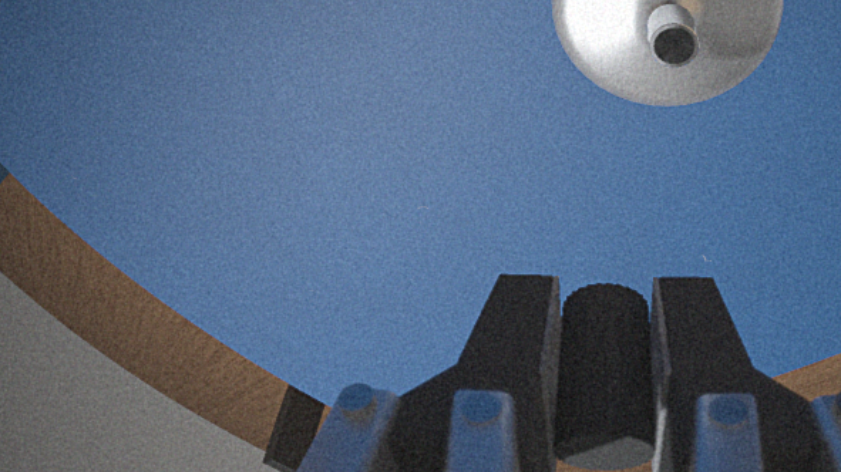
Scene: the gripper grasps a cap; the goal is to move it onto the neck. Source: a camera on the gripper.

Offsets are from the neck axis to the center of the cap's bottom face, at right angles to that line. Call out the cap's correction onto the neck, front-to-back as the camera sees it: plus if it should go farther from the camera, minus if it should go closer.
-27.6 mm

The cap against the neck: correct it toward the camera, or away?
toward the camera

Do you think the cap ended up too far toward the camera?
No

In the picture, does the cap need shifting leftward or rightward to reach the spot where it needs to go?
It needs shifting rightward.

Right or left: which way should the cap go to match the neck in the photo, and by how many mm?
Right, 13.6 mm

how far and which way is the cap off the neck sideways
13.6 mm left

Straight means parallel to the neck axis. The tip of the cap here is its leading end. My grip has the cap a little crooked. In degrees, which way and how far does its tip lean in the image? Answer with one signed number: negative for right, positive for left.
1.6°

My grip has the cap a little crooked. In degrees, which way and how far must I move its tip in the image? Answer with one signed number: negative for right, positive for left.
-1.6°

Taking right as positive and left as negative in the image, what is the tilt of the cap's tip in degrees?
-1.6°
